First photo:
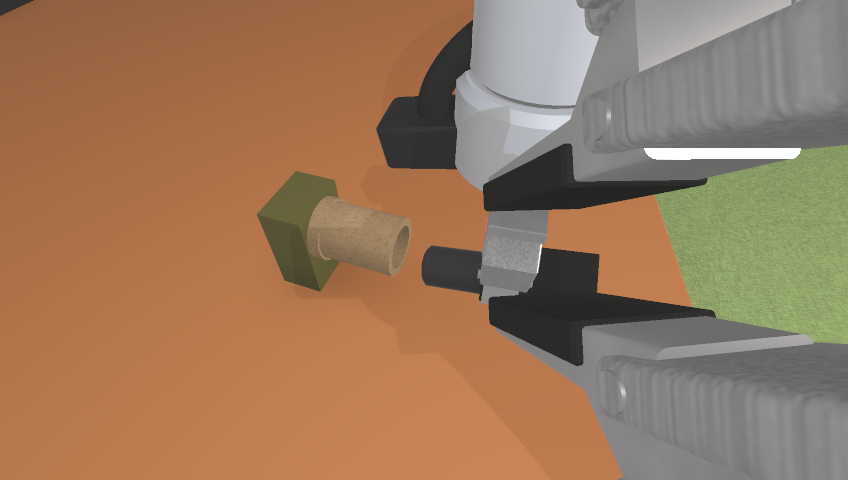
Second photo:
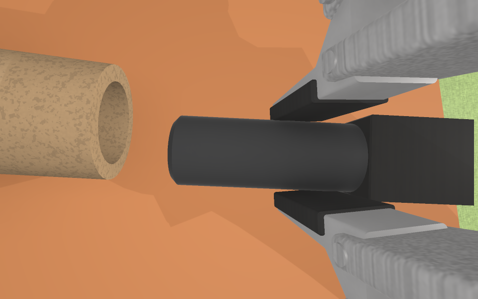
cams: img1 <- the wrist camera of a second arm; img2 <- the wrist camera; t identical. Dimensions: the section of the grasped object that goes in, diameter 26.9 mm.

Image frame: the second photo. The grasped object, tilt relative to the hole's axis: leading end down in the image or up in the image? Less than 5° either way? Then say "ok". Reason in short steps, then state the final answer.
Leading end at (176, 149)
50 mm back along its center line: (302, 155)
If it were straight, that would be at (295, 159)
The difference has a component of 4.8 px up in the image
At about 2.42 px/mm, that's 4.8 / 2.42 = 2.0 mm
Its back end leans asin(2.0 / 50) = 2° that way, so its leading end points down in the image
Answer: ok
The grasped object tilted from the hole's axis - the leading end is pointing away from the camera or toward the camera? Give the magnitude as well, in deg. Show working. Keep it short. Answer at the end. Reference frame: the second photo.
If it were straight, the grasped object would be seen about 85° from end-on
It's seen about 76° from end-on
Its back end leans 85 - 76 = 9° toward the camera, so its leading end points away from the camera
Answer: Away, 9°
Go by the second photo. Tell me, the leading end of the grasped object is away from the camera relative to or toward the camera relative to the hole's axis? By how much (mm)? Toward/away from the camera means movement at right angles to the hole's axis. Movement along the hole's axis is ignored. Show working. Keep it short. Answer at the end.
The second photo: leading end at (176, 149), hole at (116, 123)
The first photo: leading end at (427, 265), hole at (400, 247)
Let g be the gap along the axis, d the offset away from the second photo's camera, and s the offset downward in the second photo
s ≈ 8.1 mm
In the second photo it looks 21.1 mm out along the axis: 0.95 g + 0.32 d - 0.01 s = 21.1
In the first photo it looks 6.9 mm across the axis (down is positive): 0.57 d + 0.82 s = 6.9
Solving: g = 22.1 mm, d = 0.5 mm
Answer: Away, 0.5 mm
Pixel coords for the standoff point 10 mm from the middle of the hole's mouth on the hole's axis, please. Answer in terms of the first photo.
(414, 250)
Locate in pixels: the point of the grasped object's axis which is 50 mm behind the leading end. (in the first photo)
(502, 275)
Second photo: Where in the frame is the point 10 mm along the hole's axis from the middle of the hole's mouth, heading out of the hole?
(144, 126)
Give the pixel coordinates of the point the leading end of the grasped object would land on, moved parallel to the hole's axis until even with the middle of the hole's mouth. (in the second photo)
(115, 145)
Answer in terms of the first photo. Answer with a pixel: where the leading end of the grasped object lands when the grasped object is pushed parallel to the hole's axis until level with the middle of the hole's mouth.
(396, 256)
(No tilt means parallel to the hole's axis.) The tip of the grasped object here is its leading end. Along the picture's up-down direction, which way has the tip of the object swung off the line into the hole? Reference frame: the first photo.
Downward
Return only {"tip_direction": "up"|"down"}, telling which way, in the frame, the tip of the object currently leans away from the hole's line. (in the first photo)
{"tip_direction": "down"}
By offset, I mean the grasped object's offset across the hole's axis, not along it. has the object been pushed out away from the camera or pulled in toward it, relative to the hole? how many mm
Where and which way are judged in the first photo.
pulled in toward the camera, 4.3 mm
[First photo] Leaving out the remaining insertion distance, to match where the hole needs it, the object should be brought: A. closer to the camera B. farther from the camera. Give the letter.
B
